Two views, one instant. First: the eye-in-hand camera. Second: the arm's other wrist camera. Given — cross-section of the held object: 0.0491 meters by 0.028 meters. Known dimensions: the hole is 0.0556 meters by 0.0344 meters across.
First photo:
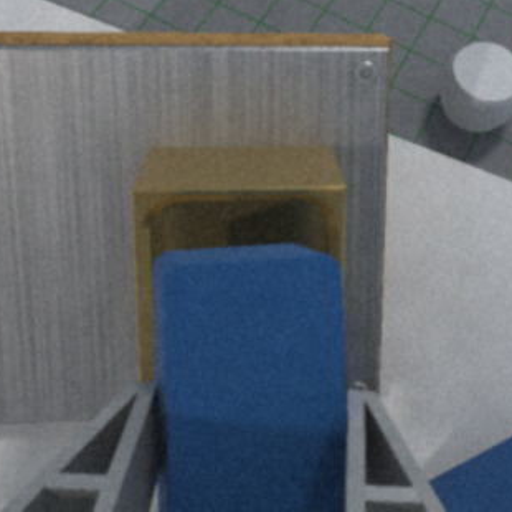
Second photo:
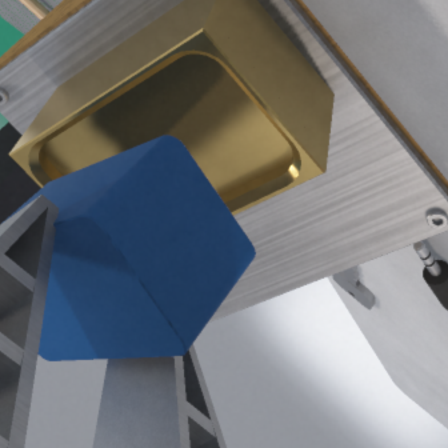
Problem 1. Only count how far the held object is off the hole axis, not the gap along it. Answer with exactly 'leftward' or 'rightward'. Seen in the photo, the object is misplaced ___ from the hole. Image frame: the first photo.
leftward
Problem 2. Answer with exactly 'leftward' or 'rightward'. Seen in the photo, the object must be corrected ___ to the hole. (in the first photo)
rightward
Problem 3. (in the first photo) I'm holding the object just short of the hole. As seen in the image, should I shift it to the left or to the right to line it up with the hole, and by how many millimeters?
To the right, 1.0 mm
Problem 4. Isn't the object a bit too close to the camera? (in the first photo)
No
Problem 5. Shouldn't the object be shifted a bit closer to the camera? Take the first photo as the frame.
Yes
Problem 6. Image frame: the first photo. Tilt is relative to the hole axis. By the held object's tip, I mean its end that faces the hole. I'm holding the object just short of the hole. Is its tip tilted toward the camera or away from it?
Away from the camera.
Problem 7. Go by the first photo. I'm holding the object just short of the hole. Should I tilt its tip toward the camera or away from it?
Toward the camera.
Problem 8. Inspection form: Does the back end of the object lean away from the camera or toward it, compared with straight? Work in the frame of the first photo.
The back end leans 17° toward the camera.
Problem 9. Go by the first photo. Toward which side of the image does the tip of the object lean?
Left
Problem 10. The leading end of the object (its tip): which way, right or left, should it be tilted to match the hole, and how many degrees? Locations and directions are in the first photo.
Right, 10°
